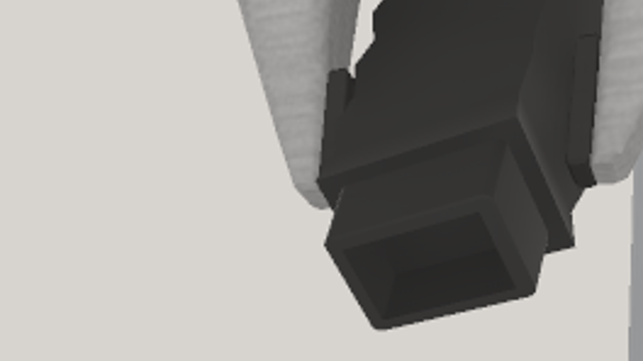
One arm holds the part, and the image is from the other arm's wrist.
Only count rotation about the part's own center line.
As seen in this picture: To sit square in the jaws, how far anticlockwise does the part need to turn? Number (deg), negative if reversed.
-14
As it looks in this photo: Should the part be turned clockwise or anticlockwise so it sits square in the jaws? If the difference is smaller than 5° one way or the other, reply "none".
clockwise
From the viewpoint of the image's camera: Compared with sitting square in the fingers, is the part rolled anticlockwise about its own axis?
yes
